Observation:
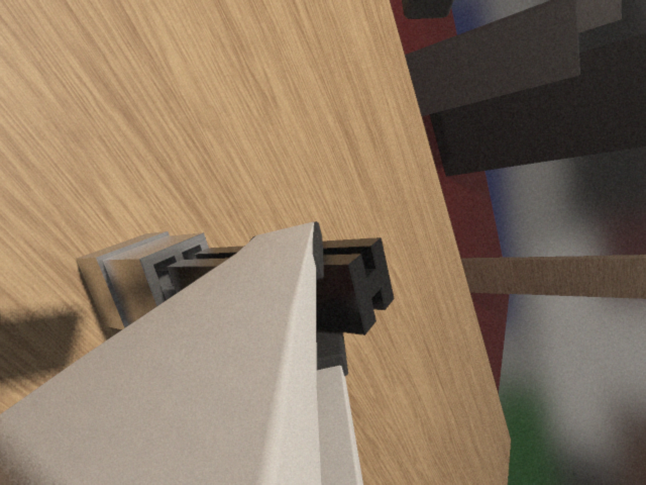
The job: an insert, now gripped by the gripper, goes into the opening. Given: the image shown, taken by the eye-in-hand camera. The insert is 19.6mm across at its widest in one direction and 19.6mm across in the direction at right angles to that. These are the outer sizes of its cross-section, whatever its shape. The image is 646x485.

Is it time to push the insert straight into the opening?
Yes. It's lined up and straight, so guide it straight in.
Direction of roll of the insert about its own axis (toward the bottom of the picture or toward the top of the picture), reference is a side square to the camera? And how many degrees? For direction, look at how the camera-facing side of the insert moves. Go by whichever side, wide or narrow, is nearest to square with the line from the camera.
Down, 26°
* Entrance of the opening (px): (186, 278)
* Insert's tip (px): (195, 279)
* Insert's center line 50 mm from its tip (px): (289, 281)
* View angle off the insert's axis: 35°
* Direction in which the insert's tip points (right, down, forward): [-0.81, 0.07, 0.59]
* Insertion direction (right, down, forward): [-0.81, 0.06, 0.59]
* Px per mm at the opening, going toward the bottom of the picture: 2.4
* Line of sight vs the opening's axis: 33°
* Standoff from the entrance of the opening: 6.4 mm
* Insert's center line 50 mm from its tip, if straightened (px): (289, 282)
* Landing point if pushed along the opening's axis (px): (186, 279)
